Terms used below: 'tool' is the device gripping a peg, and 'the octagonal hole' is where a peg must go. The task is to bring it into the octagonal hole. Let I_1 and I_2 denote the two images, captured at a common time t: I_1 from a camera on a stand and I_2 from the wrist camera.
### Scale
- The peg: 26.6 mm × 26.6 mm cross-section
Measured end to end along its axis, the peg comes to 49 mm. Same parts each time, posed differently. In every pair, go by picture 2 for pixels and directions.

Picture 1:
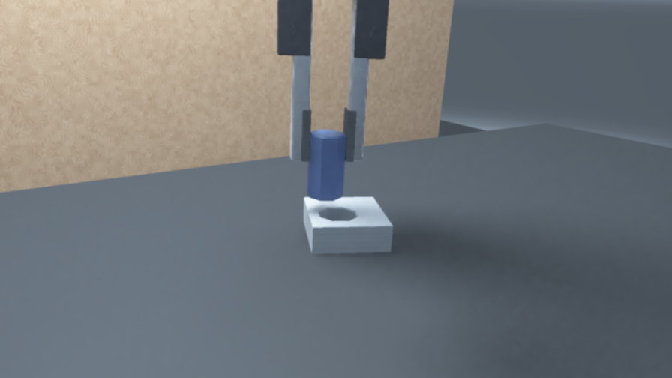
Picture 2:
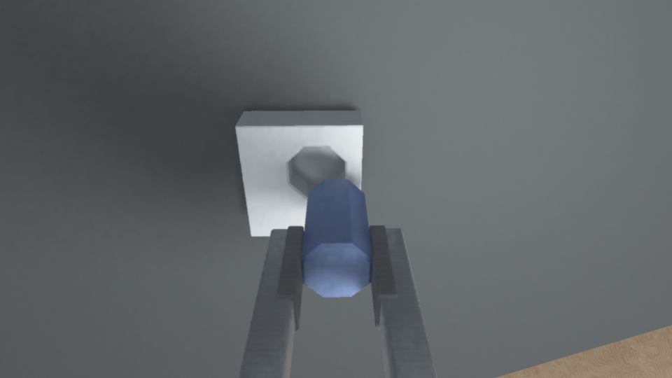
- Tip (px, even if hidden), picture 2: [336, 202]
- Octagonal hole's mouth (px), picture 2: [317, 173]
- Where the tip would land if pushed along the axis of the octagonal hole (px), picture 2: [336, 190]
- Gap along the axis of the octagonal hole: 11.3 mm

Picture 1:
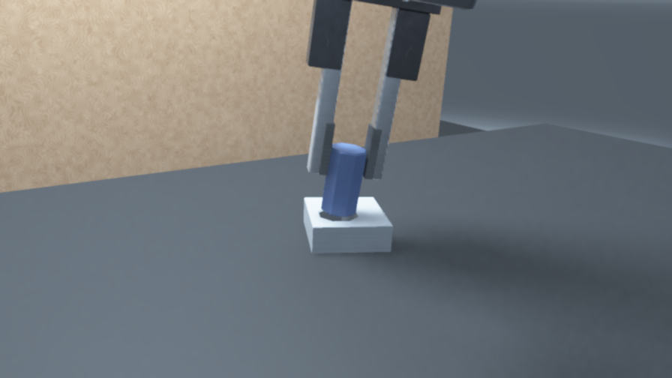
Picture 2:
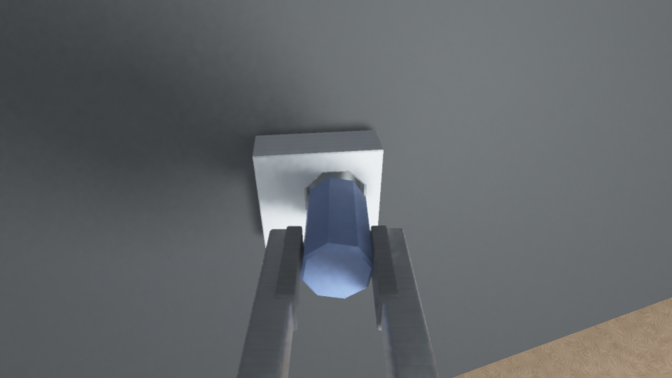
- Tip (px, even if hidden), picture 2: [336, 201]
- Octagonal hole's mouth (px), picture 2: [335, 197]
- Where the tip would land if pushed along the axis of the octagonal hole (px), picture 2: [335, 197]
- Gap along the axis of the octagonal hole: 3.4 mm

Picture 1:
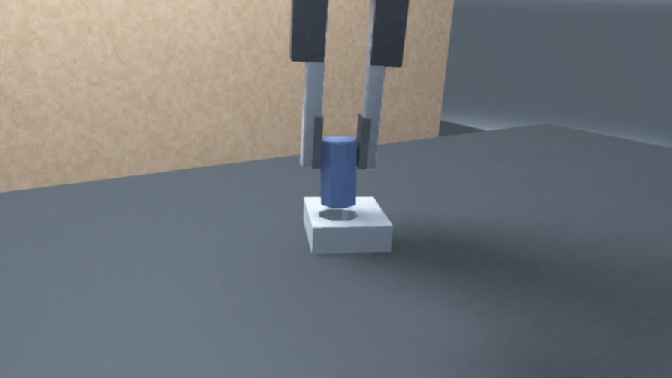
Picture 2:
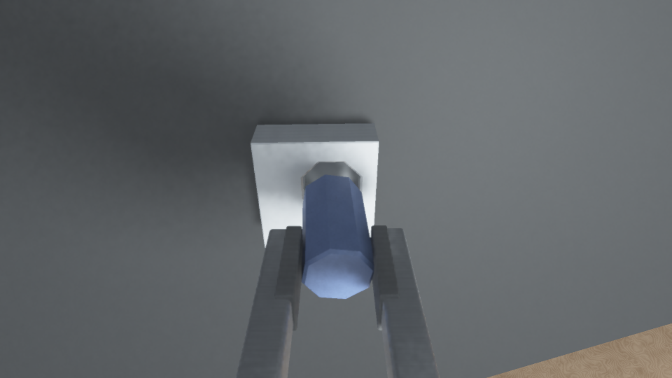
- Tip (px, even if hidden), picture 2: [331, 197]
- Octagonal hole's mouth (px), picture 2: [331, 187]
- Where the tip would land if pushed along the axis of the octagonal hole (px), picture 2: [331, 187]
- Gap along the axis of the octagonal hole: 8.3 mm

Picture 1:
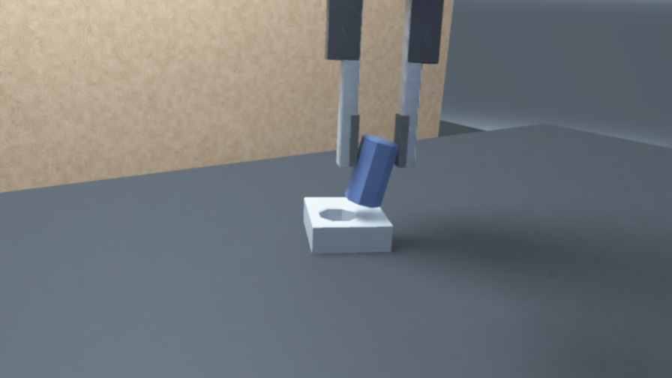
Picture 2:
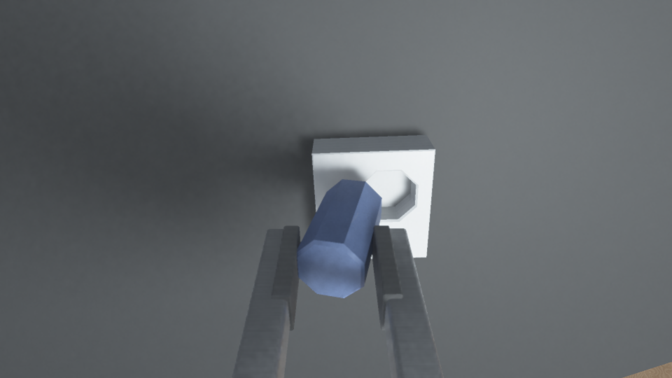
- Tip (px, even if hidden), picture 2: [354, 203]
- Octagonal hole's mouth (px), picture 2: [388, 197]
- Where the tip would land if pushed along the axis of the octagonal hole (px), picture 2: [353, 192]
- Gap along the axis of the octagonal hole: 10.9 mm

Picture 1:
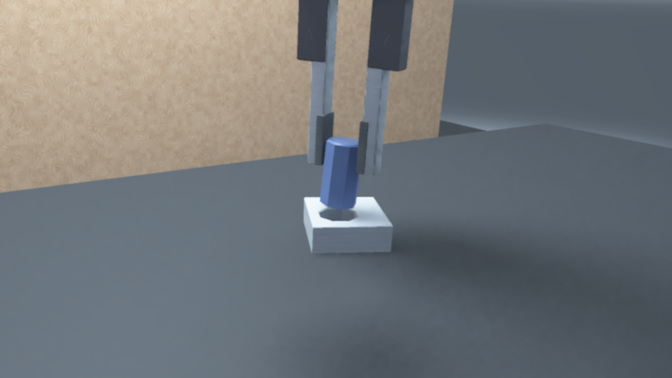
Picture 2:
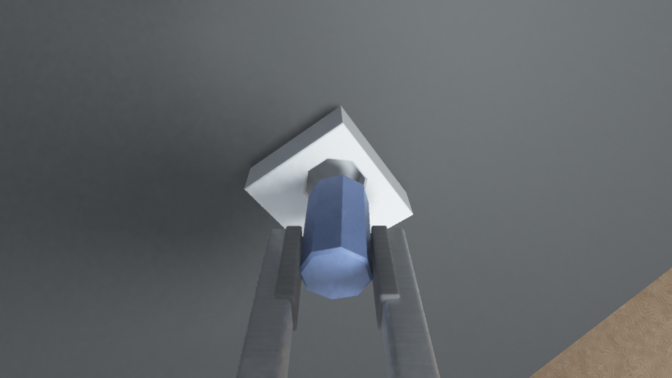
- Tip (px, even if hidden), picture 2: [338, 198]
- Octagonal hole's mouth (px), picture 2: [335, 185]
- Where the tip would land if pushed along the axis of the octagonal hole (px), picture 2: [338, 189]
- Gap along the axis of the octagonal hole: 7.4 mm
